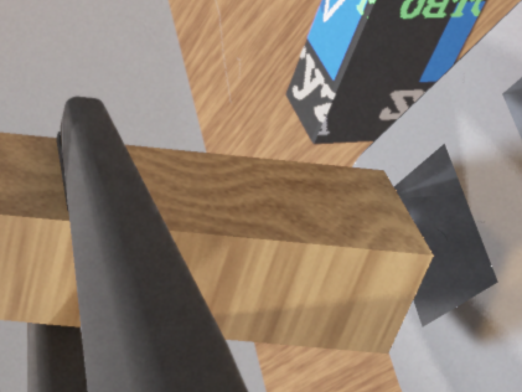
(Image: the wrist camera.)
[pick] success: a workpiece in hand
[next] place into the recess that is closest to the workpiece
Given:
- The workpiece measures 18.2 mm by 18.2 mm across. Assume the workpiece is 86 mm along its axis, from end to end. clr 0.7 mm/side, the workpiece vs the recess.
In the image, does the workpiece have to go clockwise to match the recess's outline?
Yes.
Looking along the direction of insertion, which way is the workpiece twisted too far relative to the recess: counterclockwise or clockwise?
counterclockwise
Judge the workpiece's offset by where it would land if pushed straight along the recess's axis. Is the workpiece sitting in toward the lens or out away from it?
out
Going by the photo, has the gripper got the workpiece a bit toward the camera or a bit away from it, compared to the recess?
A bit away from the camera, 5 mm.
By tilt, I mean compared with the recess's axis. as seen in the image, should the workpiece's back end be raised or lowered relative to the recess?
it should be lowered.
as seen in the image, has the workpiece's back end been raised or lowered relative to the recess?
it's been raised.
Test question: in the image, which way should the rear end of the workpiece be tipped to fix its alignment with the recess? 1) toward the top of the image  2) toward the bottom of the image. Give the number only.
2
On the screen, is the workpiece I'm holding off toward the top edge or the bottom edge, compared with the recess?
bottom
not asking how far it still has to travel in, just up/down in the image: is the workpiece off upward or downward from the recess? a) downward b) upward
a
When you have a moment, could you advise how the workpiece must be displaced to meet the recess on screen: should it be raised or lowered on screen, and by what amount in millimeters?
Raised, 3 mm
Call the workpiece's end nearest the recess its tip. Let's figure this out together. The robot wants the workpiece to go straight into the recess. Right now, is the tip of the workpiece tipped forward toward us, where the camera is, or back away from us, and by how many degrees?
Forward toward us, 4 degrees.
